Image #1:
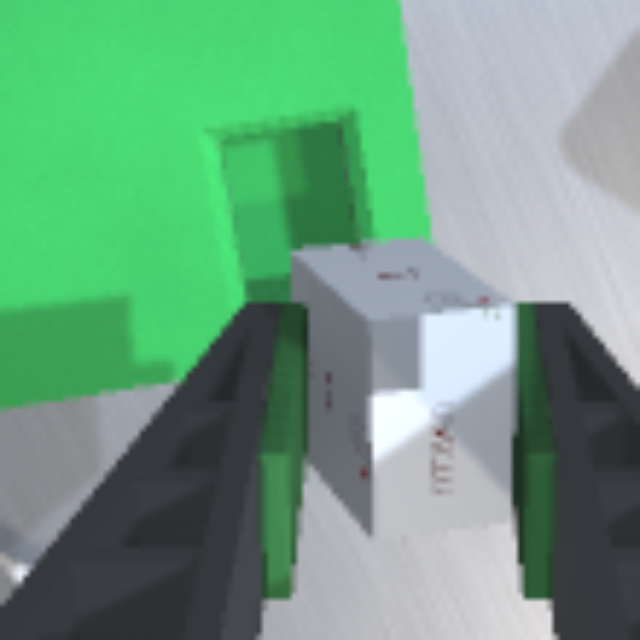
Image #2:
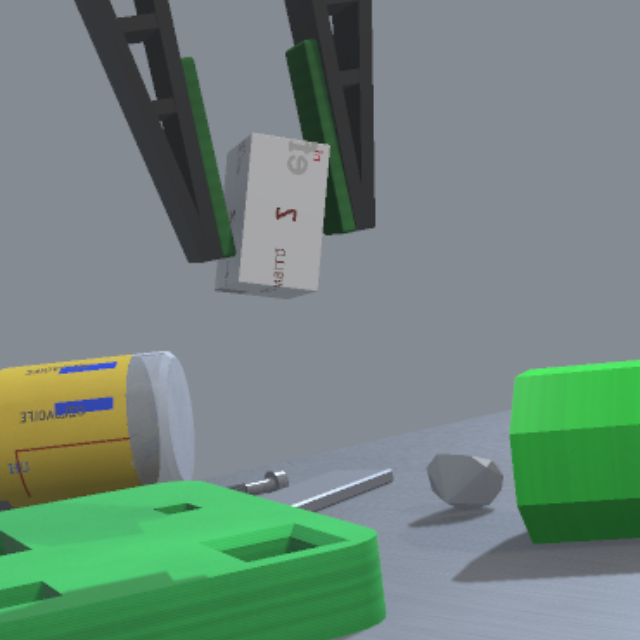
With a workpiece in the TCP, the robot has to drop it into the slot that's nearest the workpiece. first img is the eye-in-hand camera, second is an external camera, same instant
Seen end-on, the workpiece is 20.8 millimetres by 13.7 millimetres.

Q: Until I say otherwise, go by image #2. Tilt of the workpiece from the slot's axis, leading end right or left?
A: Left
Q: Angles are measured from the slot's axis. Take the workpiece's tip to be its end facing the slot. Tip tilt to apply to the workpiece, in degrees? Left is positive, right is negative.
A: -12°
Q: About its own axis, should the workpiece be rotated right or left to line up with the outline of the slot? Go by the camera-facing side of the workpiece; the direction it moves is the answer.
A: Right
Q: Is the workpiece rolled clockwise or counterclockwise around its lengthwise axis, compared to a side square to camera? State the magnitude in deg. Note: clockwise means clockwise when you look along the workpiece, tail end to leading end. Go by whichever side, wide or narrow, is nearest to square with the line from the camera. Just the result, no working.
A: 12 degrees counterclockwise
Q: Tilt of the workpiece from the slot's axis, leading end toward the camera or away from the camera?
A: Toward
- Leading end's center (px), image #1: x=358, y=343
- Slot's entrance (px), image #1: x=294, y=221
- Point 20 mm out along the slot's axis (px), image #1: x=302, y=275
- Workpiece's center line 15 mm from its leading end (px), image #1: x=405, y=388
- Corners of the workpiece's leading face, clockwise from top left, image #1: x=289, y=249, x=421, y=236, x=423, y=431, x=296, y=448
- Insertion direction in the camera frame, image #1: [-0.10, -0.39, 0.92]
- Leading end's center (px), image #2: x=264, y=291
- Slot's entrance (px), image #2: x=272, y=541
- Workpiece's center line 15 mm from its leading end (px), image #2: x=272, y=207
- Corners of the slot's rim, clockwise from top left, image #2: x=211, y=542, x=288, y=526, x=335, y=540, x=254, y=558
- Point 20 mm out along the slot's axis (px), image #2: x=258, y=430
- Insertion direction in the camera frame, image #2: [0.11, 0.99, 0.08]
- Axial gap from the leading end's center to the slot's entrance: 44.4 mm
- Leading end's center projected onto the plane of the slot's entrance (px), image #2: x=294, y=536
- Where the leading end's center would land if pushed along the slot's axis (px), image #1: x=330, y=212
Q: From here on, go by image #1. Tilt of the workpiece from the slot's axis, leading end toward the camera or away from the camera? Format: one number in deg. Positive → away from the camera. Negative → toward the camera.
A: +1
